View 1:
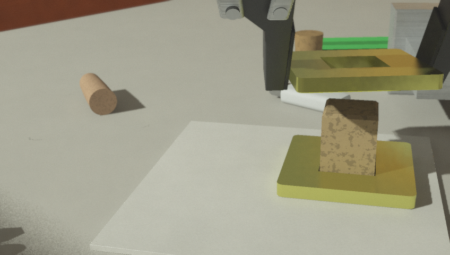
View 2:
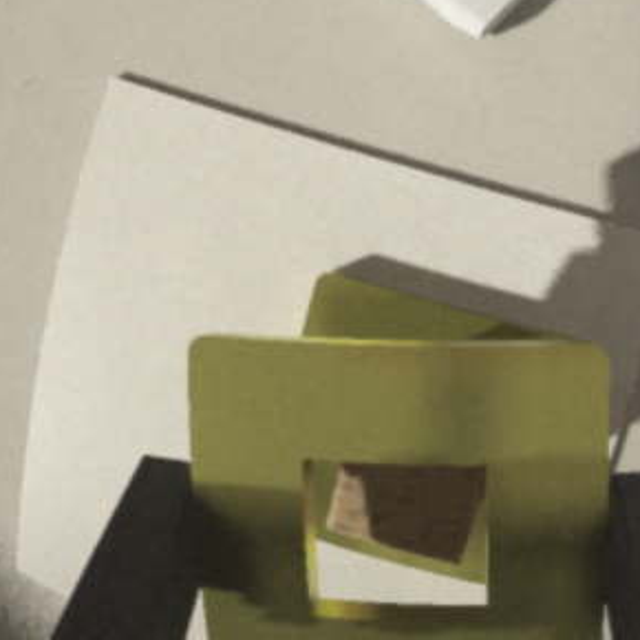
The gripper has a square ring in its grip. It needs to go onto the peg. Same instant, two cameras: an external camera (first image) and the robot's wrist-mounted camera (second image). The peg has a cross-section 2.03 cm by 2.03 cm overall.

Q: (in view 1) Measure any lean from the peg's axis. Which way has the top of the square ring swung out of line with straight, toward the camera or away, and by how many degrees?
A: Away from the camera, 3.9°
